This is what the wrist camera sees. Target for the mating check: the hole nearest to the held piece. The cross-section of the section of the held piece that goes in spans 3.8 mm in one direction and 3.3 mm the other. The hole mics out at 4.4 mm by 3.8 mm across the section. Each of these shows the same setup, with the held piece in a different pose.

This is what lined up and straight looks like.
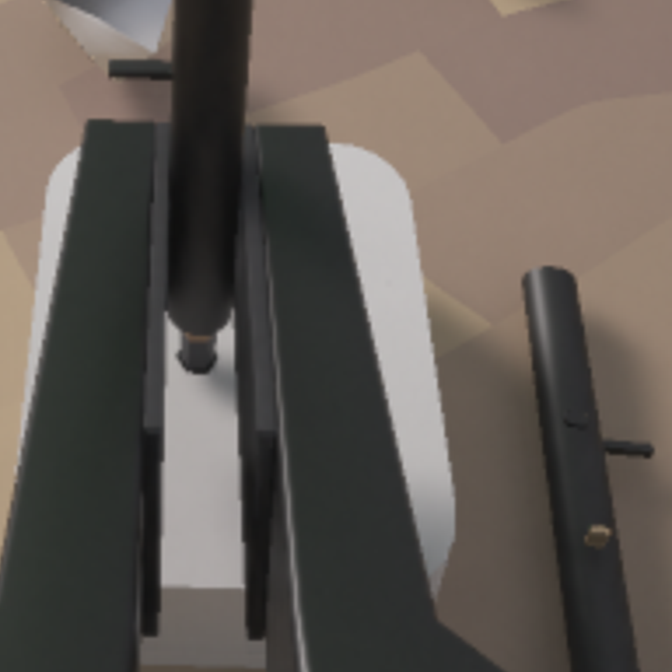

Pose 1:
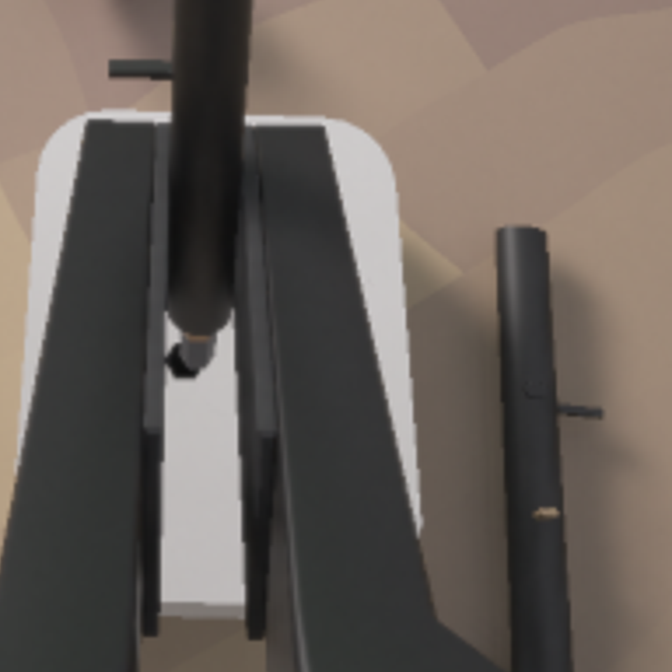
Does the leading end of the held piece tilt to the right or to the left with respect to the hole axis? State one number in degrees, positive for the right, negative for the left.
2

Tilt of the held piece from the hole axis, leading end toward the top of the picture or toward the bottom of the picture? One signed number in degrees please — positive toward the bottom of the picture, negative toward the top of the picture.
18

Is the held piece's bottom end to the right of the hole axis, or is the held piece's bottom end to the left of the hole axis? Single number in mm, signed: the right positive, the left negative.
0.9

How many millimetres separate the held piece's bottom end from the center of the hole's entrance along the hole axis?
Can't tell exactly from nearly end-on: probably 0 to 11 mm. A side view would help.

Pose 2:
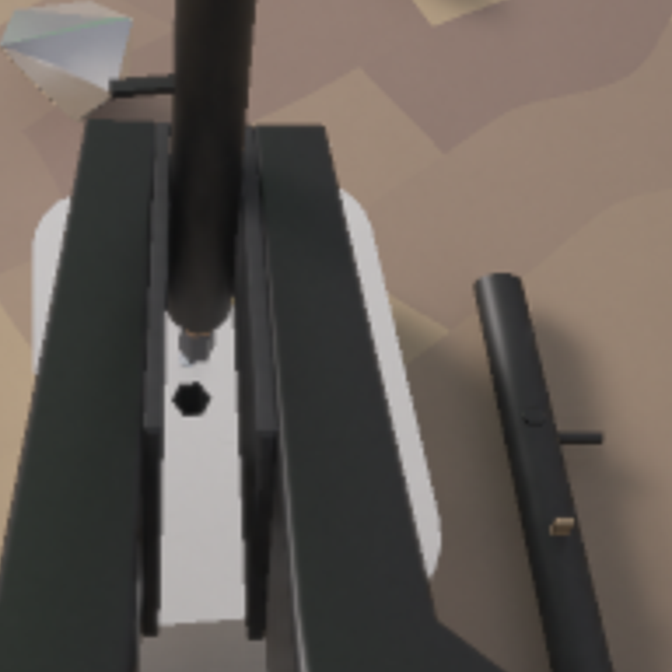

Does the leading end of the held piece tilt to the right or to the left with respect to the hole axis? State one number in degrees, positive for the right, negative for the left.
0

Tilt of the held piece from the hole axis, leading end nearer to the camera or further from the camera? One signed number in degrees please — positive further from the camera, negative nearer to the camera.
0

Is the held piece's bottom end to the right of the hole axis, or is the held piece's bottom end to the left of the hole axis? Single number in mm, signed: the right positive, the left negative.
0.3

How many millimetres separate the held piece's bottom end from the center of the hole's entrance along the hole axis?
13.7 mm

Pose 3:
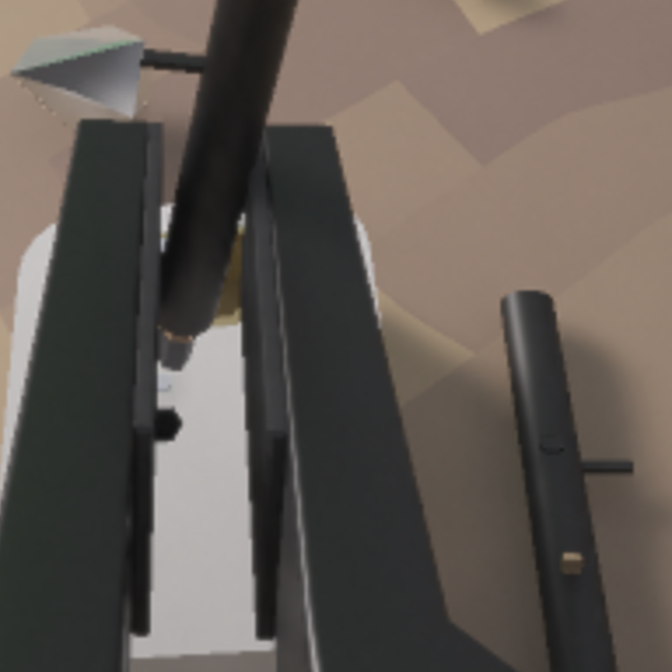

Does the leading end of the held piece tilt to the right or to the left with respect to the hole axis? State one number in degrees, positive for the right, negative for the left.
-16

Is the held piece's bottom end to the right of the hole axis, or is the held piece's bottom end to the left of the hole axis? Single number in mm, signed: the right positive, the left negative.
2.8

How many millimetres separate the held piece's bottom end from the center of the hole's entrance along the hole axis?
10.1 mm

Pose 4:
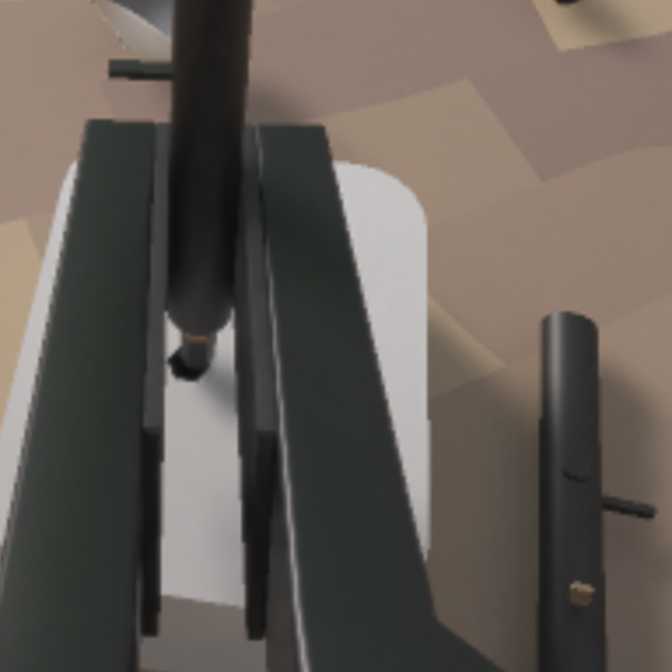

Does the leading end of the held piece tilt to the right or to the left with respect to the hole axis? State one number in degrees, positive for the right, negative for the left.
0

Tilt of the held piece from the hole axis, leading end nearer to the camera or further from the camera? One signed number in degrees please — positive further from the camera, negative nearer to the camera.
0

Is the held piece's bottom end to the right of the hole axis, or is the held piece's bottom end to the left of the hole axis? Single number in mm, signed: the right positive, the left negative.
0.9

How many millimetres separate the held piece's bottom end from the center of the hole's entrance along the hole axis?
0.6 mm

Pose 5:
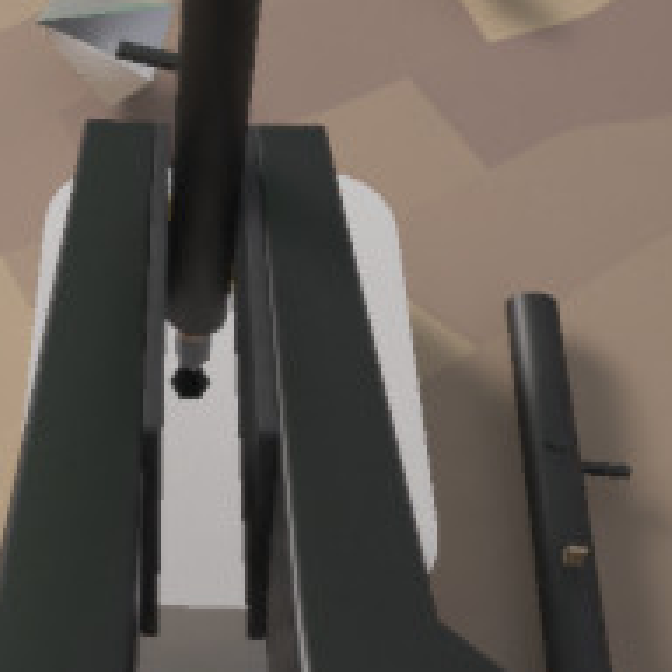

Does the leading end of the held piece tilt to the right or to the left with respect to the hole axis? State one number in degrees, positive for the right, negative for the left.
-1

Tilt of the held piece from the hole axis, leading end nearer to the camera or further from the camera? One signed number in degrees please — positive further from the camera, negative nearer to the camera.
0

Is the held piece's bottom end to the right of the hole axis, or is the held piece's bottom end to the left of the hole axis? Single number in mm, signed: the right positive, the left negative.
0.1

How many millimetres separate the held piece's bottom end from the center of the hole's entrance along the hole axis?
7.2 mm

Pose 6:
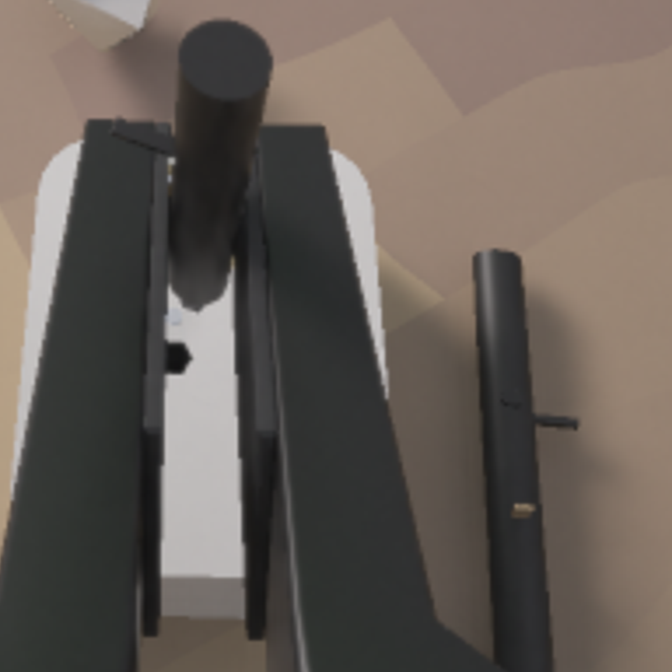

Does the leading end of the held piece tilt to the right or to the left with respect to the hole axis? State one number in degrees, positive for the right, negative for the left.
-1

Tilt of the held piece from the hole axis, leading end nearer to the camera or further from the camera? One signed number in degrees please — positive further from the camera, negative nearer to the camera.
10

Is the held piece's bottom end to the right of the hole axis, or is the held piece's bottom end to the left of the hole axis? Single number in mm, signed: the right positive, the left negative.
2.0

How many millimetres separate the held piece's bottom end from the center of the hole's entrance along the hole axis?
15.7 mm

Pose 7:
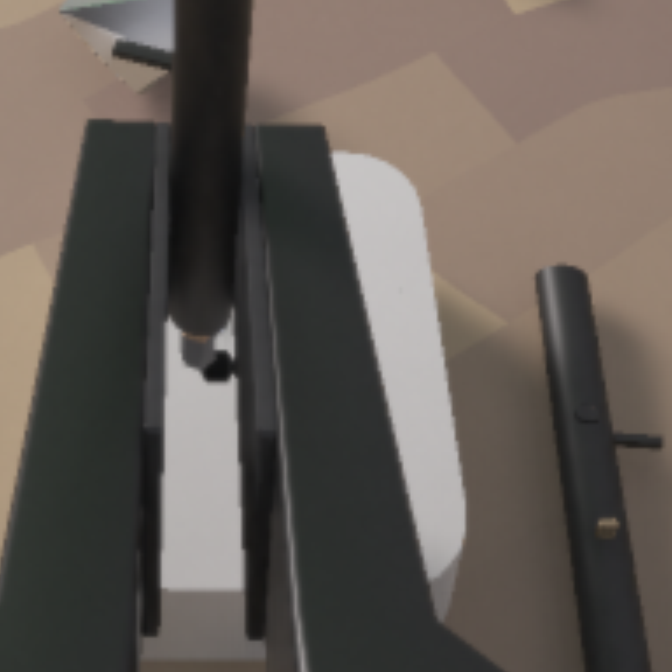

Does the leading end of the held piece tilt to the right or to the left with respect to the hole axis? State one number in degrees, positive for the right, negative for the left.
-3

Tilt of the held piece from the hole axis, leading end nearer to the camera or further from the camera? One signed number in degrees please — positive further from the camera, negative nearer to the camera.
-1

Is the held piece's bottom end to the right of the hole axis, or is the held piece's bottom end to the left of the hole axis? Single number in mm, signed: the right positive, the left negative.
-2.1

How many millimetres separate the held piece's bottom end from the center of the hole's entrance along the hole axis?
7.2 mm
